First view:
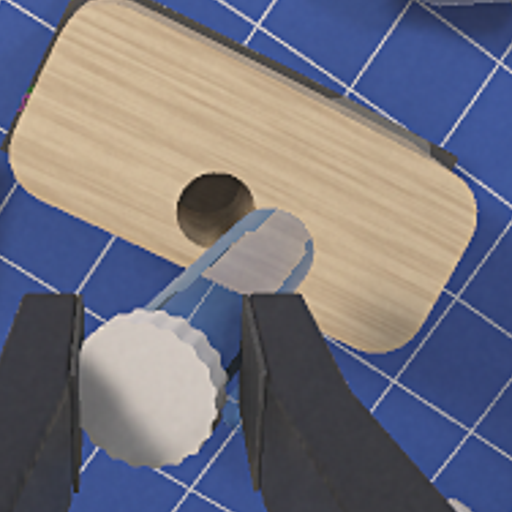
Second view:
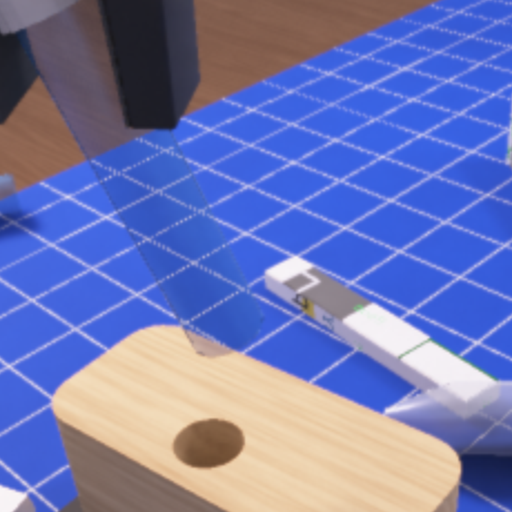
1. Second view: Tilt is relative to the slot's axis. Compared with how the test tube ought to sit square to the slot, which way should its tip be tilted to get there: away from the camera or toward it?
Away from the camera

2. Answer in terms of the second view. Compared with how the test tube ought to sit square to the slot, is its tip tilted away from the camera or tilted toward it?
Toward it

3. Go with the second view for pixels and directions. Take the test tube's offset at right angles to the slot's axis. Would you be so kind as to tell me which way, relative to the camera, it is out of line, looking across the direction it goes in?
Toward the camera

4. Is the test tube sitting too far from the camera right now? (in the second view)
No

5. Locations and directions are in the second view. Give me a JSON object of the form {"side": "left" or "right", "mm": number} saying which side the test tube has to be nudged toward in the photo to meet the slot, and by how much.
{"side": "left", "mm": 8}

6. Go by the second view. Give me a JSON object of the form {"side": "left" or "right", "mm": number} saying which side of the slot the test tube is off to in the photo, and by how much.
{"side": "right", "mm": 8}

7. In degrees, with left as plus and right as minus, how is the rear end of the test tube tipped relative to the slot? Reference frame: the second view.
+18°

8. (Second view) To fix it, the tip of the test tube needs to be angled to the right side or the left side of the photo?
It needs to be angled to the left side.
